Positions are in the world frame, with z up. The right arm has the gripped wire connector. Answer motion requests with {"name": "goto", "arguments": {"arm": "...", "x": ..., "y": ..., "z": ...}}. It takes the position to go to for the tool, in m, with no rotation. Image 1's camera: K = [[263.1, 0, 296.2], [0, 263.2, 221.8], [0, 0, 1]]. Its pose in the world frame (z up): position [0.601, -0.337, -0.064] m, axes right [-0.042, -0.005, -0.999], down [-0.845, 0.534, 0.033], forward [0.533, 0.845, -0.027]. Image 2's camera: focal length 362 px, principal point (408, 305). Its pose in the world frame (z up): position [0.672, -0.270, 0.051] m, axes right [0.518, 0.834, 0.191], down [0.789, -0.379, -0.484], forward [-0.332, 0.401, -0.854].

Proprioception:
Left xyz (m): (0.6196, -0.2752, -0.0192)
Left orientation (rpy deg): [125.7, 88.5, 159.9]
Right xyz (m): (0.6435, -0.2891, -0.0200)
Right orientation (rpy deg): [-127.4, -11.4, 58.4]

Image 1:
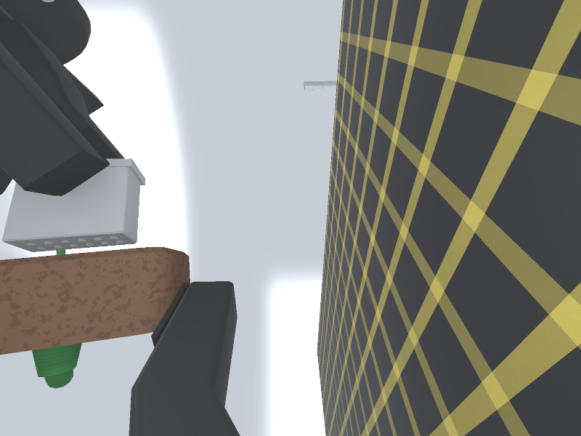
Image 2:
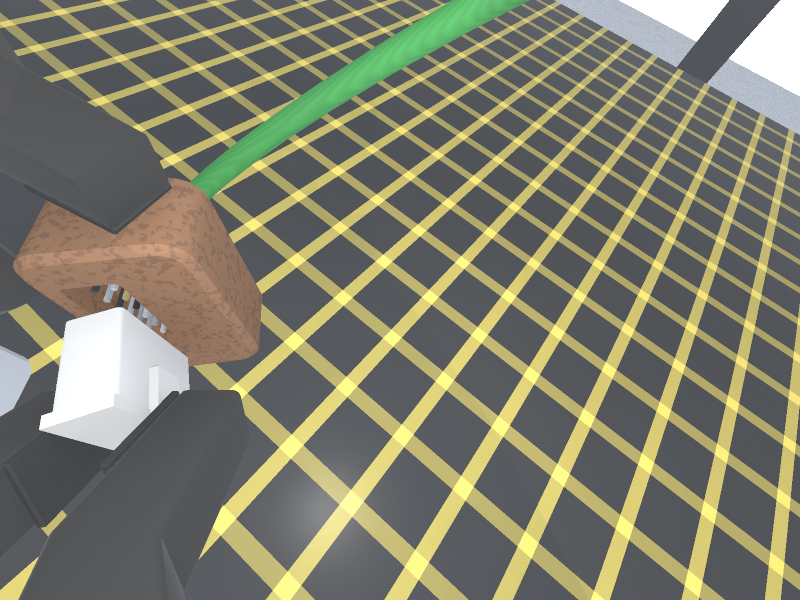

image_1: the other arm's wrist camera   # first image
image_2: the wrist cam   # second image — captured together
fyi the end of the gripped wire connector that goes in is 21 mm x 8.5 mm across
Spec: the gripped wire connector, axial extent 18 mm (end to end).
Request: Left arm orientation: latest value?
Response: [125.7, 88.5, 159.9]
